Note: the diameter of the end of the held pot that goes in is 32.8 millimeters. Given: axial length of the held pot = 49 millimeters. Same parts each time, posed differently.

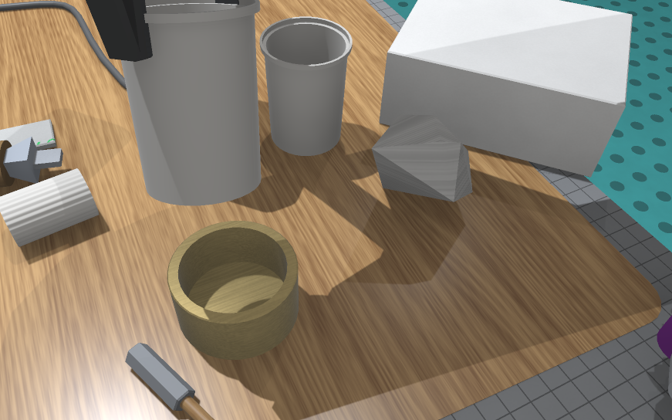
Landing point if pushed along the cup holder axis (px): (218, 261)
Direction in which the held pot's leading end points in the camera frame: [0.01, 0.89, 0.46]
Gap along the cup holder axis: 37 mm

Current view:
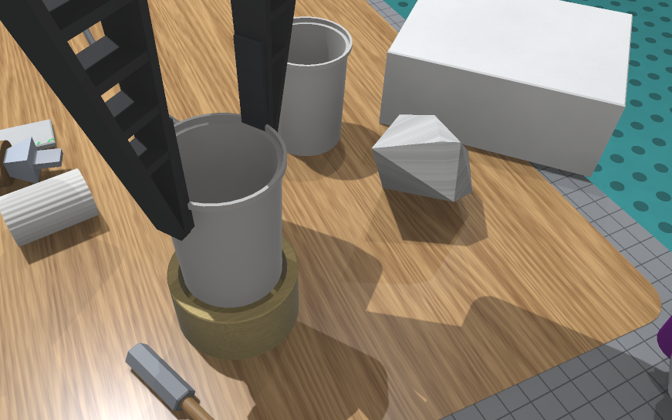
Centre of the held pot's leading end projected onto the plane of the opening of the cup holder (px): (233, 267)
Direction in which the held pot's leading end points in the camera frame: [-0.03, 0.66, 0.75]
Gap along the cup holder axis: 0 mm

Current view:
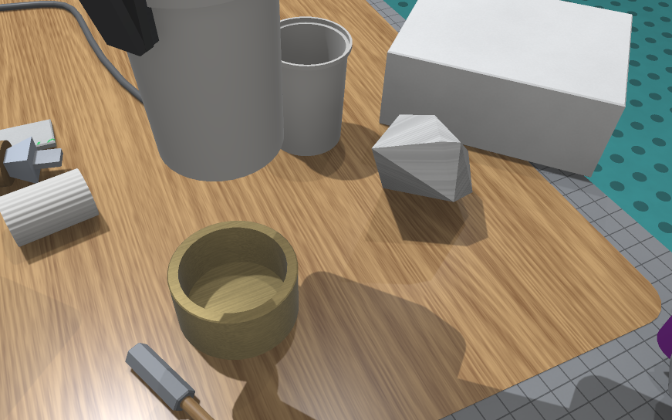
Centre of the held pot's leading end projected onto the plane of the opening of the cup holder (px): (239, 270)
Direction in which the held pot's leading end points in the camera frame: [0.00, 0.64, 0.76]
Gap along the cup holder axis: 57 mm
